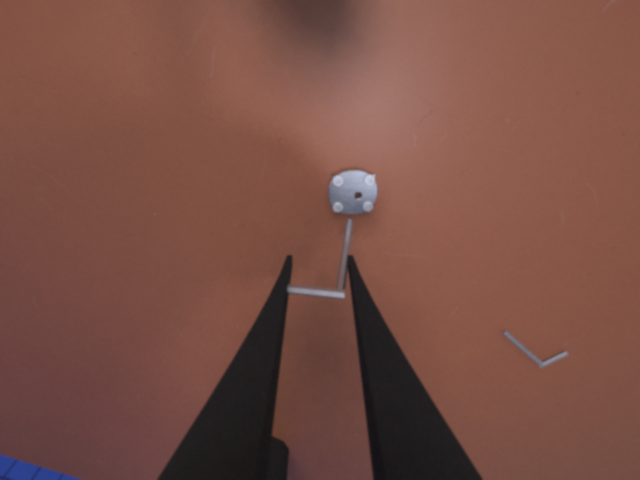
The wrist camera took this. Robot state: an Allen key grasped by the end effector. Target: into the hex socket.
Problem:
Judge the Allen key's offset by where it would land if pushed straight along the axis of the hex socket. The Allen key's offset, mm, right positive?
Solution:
-8.6 mm

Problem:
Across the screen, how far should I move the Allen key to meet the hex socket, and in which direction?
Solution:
8.6 mm to the right

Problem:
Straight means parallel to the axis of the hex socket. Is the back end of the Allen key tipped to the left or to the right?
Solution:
left

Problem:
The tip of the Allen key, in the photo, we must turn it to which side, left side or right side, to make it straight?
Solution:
left

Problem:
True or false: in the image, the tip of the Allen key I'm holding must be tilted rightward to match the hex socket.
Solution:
False

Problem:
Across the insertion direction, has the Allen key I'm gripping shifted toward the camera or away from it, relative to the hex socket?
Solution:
It has shifted away from the camera.
